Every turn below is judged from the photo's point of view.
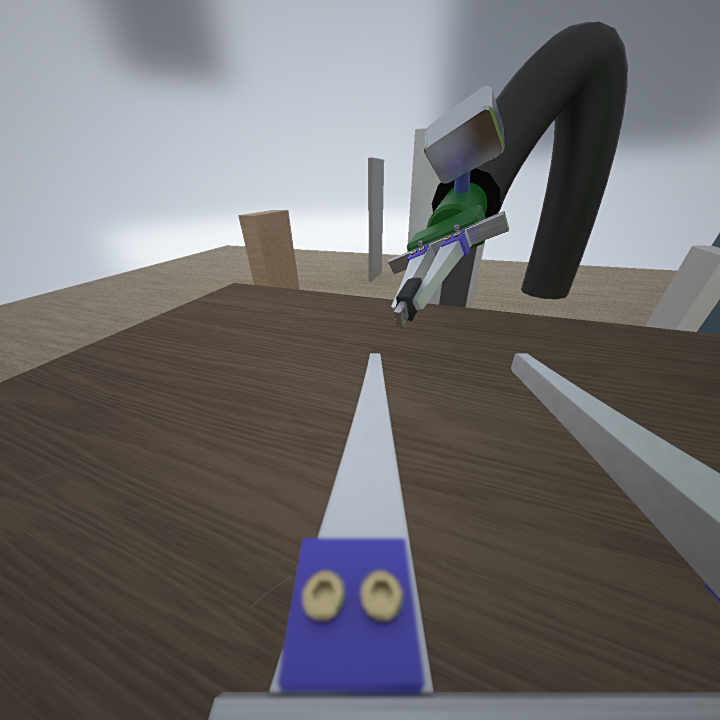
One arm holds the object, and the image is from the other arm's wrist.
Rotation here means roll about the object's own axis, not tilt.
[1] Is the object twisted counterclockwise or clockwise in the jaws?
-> clockwise
